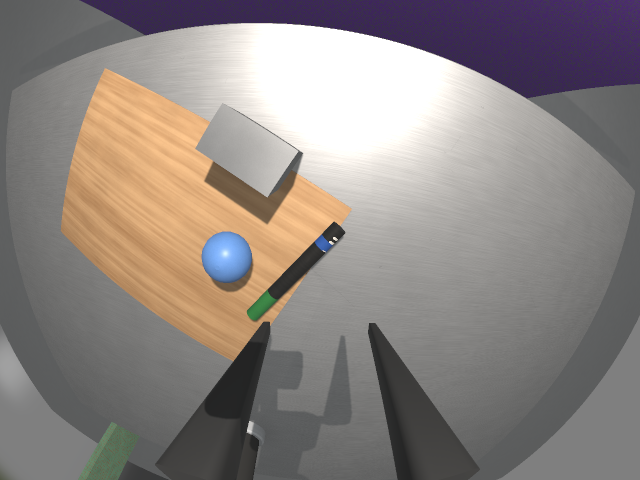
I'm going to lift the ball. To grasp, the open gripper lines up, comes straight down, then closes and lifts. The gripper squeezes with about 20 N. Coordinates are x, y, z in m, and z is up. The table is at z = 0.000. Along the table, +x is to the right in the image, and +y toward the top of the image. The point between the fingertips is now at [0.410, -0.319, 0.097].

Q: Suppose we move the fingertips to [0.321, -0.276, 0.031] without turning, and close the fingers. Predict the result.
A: It slips out of the fingers as they lift.

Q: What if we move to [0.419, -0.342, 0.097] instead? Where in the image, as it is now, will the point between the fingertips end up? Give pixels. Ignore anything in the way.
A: [330, 351]

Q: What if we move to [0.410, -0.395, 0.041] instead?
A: [319, 351]
